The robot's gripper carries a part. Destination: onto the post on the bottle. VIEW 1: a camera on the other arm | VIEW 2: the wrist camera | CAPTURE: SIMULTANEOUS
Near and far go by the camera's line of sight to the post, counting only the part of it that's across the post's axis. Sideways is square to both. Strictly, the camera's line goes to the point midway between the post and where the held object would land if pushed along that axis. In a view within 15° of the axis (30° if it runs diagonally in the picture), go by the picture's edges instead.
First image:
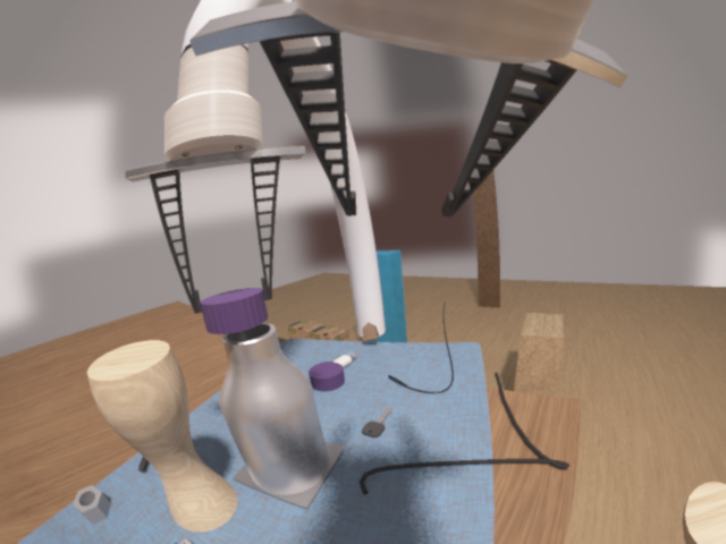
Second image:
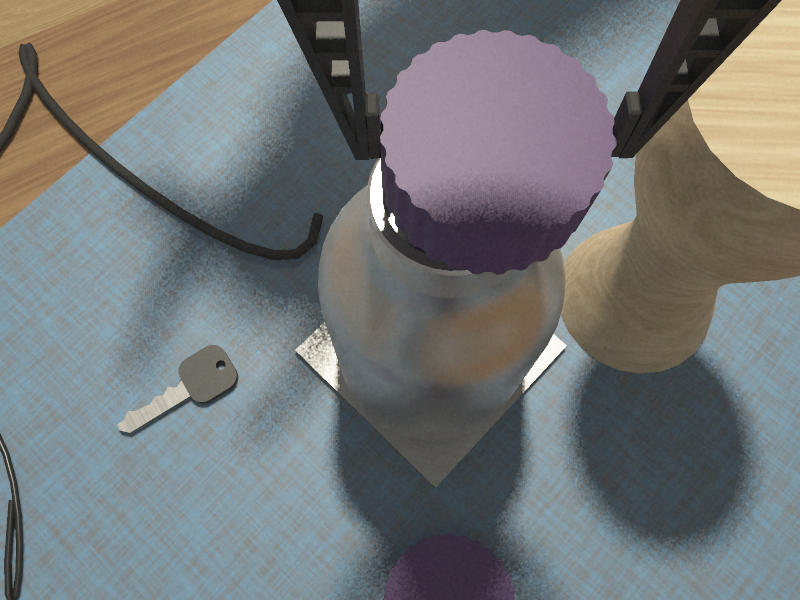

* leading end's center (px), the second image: [485, 176]
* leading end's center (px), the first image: [237, 323]
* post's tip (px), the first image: [248, 332]
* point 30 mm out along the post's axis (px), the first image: [240, 291]
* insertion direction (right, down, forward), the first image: [0.11, 0.98, 0.19]
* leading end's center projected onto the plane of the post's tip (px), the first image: [239, 333]
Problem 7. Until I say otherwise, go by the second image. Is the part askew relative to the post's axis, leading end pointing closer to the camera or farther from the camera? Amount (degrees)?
2 degrees farther
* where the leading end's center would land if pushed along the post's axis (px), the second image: [481, 194]
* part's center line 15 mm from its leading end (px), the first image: [232, 302]
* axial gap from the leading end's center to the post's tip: 8.2 mm
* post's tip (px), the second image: [453, 193]
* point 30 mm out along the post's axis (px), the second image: [463, 120]
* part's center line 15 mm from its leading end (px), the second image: [494, 142]
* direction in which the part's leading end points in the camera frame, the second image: [-0.01, 0.30, 0.96]
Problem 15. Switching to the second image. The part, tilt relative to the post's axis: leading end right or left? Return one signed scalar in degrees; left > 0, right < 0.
1
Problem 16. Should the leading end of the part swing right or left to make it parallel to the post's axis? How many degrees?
1 degree right
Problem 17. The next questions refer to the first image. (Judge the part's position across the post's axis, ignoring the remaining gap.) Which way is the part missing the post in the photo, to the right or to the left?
It's missing it to the left.
